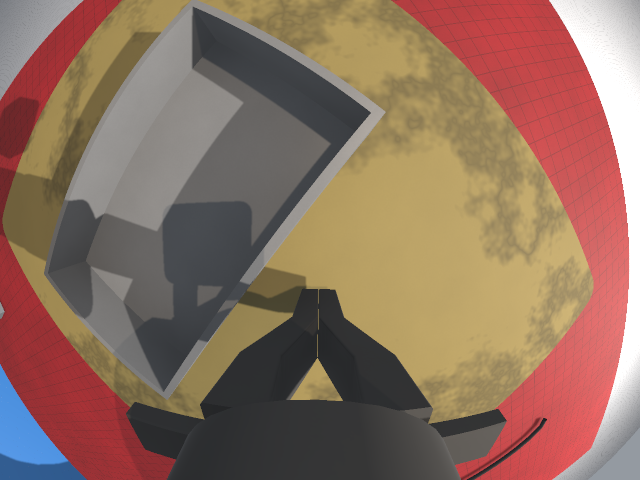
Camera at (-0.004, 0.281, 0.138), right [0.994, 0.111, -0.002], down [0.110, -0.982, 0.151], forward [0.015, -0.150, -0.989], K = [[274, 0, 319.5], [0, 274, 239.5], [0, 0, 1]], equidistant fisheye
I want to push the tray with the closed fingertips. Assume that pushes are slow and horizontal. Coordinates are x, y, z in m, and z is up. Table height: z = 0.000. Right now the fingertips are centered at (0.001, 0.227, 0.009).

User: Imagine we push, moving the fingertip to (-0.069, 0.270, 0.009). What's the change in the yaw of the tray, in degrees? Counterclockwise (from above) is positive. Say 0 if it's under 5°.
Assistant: 0

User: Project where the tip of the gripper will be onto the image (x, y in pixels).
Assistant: (191, 210)
